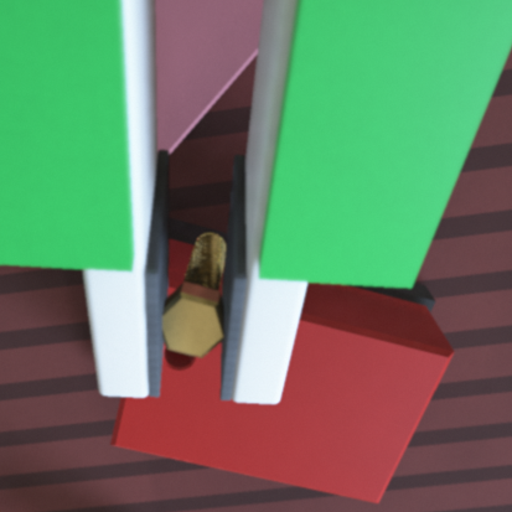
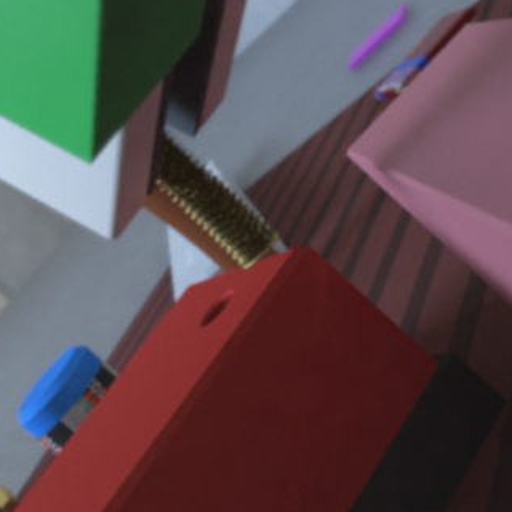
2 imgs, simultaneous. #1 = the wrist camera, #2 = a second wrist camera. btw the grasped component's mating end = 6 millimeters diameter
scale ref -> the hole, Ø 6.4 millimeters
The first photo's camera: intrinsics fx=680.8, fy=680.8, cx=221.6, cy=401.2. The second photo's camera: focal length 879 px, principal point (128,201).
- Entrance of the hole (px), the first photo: (178,355)
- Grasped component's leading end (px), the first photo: (210,247)
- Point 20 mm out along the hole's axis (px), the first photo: (172,404)
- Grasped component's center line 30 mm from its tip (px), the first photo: (193,317)
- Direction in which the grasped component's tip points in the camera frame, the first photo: [0.07, -0.53, 0.84]
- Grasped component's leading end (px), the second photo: (262,252)
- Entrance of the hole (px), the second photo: (216,308)
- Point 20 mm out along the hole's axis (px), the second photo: (114,217)
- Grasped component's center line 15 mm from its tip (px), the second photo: (170,162)
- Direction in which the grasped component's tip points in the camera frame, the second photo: [0.72, 0.70, 0.03]
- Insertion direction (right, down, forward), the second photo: [0.74, 0.66, 0.08]
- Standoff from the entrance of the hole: 6 mm
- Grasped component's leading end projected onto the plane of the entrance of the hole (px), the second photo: (301,287)
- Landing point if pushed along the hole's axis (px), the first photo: (211,237)

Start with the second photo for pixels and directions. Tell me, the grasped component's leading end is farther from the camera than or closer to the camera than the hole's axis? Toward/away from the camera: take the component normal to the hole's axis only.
Closer

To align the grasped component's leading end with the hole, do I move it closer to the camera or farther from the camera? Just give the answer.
Farther

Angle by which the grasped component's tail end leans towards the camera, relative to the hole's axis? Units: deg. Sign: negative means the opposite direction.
-3

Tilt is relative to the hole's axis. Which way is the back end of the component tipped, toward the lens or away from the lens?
Away from the lens

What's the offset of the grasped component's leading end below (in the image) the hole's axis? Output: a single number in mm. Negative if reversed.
-9

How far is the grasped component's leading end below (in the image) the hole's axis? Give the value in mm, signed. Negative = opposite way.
-9

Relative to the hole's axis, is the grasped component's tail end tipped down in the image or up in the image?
Up

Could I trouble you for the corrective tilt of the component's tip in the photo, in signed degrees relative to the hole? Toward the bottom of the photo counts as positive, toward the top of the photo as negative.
-2°
